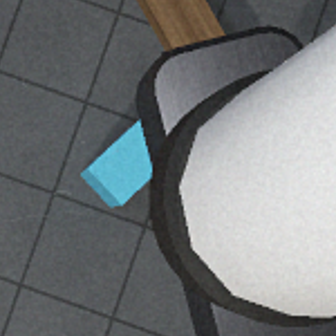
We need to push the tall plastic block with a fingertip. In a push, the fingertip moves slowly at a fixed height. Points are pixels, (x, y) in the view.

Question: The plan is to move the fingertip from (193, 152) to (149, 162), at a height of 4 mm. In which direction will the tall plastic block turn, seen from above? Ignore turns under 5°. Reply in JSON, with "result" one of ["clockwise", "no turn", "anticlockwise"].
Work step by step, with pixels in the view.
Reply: In the view, it goes mostly left.
The center of mass is at (124, 165). Projected to the push's height, it's at (119, 168).
The push's line passes through the center of mass.
Pushing left, through the center of mass, slides it with almost no turn.
Answer: {"result": "no turn"}
